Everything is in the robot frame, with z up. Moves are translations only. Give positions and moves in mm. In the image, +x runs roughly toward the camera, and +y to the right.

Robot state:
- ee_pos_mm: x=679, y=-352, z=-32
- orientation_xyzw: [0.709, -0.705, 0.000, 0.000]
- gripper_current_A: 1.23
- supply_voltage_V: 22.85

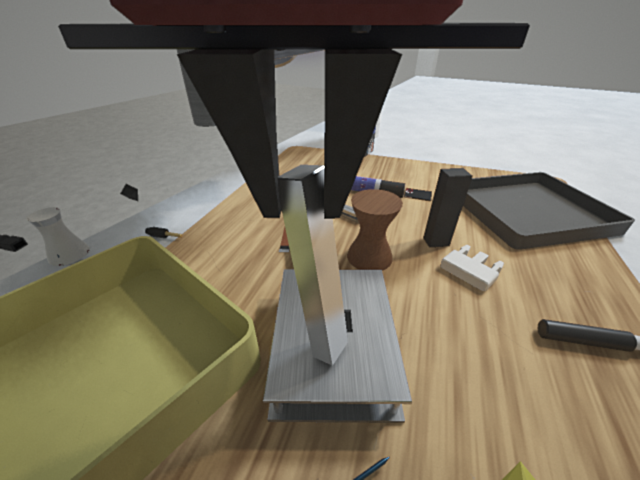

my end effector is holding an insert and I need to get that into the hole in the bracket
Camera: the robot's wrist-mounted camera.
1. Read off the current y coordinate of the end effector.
-352 mm
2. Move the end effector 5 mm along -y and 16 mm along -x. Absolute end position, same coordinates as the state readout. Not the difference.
x=663, y=-357, z=-32
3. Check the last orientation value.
[0.709, -0.705, 0.000, 0.000]
